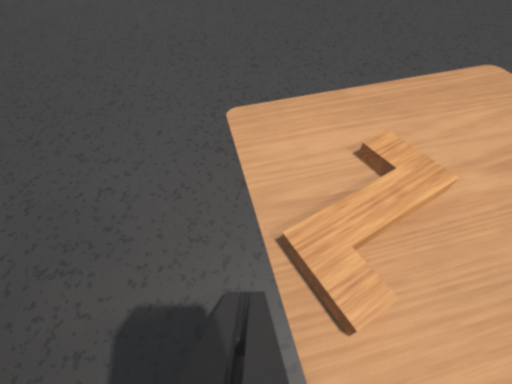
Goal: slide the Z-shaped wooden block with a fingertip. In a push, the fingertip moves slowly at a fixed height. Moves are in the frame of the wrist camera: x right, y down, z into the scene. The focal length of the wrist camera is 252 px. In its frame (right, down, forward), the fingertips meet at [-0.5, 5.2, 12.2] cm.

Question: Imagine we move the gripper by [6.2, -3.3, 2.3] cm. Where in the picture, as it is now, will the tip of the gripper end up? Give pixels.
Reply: [354, 224]

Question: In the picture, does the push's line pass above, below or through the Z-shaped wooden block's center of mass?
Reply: Through it

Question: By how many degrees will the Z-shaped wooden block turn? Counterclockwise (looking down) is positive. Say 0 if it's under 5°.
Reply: 0
